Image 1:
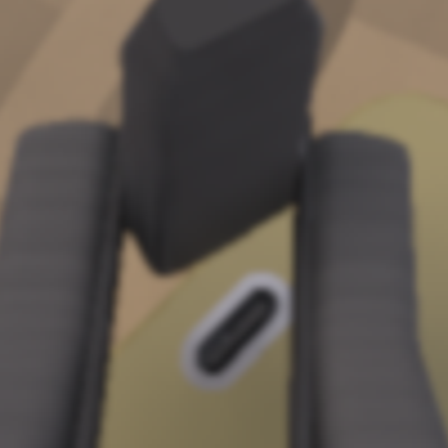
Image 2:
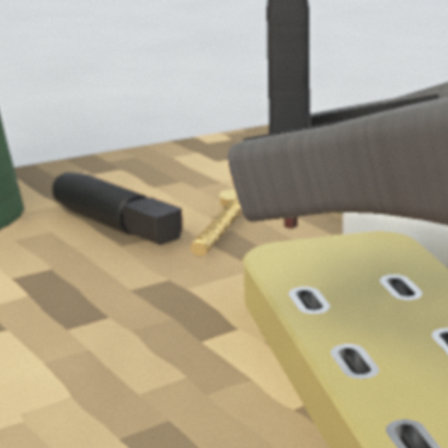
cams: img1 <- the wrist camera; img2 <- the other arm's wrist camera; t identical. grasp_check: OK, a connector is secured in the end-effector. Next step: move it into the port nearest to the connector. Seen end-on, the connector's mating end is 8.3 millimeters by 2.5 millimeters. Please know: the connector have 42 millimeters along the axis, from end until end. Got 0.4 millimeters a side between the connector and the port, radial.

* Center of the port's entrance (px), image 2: (309, 300)
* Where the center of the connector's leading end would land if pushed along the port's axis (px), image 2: (291, 304)
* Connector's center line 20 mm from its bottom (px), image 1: (216, 139)
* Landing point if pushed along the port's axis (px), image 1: (204, 308)
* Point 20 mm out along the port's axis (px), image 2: (308, 193)
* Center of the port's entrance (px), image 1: (237, 330)
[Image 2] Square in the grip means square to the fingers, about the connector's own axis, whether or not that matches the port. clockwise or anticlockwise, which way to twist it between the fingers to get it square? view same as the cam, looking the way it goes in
clockwise
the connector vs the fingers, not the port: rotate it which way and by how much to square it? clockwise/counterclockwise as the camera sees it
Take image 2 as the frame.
clockwise, 32°
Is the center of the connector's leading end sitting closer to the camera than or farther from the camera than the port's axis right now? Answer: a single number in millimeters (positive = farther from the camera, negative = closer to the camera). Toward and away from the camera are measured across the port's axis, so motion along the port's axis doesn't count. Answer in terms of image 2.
-1.7
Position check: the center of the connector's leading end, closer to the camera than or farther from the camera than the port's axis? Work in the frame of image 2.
Closer
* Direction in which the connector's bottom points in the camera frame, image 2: [-0.03, 0.92, 0.39]
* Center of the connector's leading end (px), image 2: (290, 220)
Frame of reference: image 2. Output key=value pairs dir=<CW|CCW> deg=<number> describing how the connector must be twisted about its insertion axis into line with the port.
dir=CCW deg=16
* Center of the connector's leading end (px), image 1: (208, 242)
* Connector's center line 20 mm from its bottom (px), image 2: (289, 104)
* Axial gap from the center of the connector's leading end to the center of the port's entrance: 15.7 mm
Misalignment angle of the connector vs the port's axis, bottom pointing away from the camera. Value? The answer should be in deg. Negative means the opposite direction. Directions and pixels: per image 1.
0
